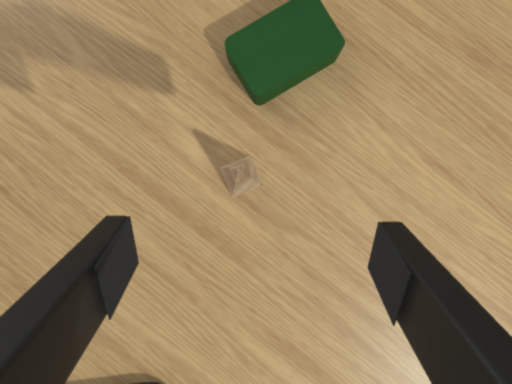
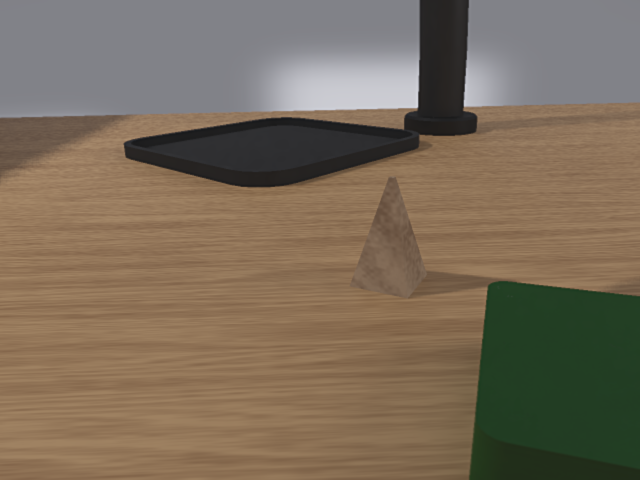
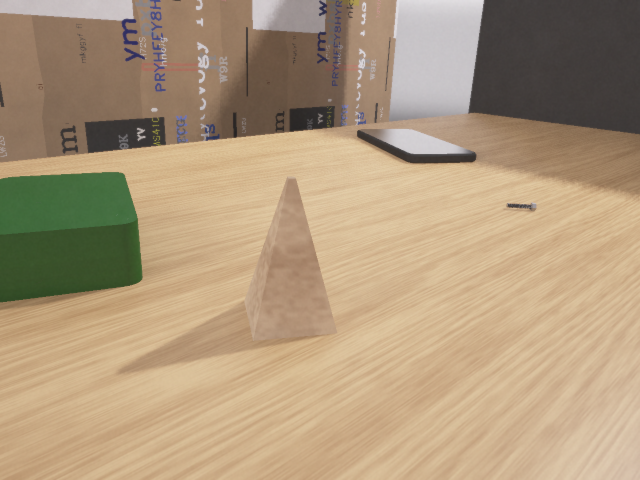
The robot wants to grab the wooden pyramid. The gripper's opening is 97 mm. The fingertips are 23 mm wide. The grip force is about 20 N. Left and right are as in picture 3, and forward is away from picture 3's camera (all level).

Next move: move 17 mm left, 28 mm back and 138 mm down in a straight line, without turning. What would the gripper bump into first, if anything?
Nothing
